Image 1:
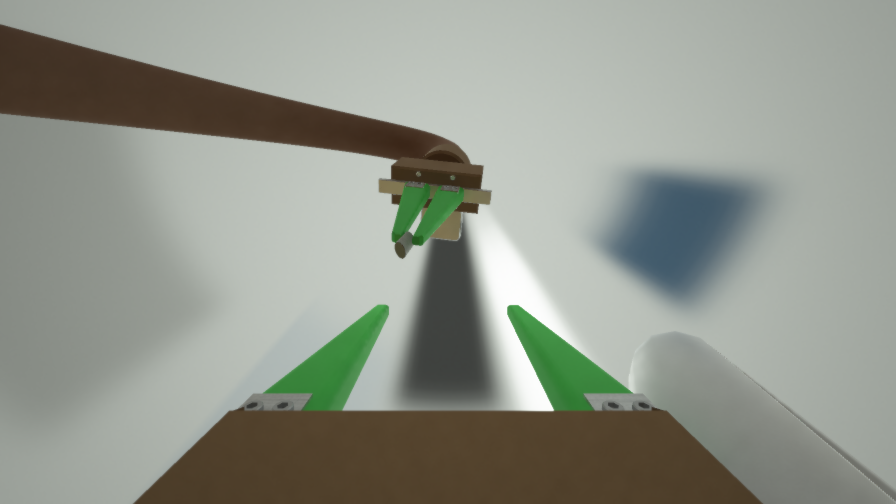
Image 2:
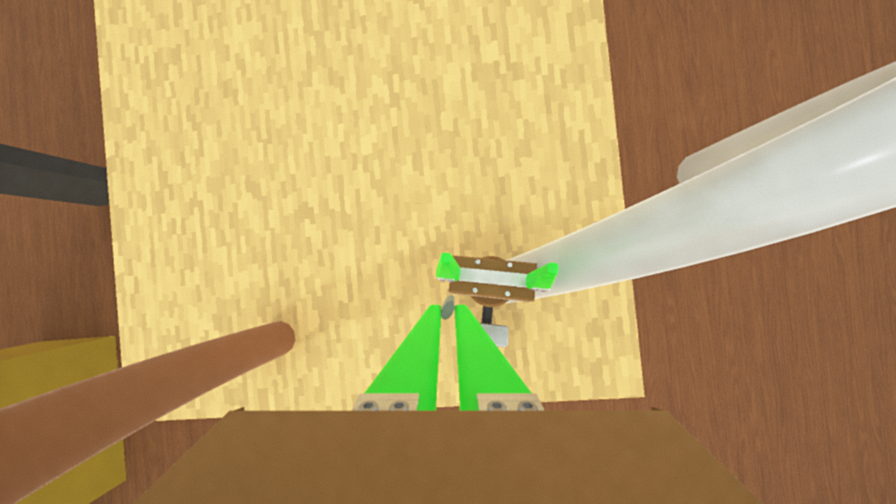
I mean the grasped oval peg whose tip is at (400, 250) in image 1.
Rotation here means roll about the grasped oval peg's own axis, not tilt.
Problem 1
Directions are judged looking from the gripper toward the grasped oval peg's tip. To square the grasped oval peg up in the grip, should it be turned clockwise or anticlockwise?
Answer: Anticlockwise
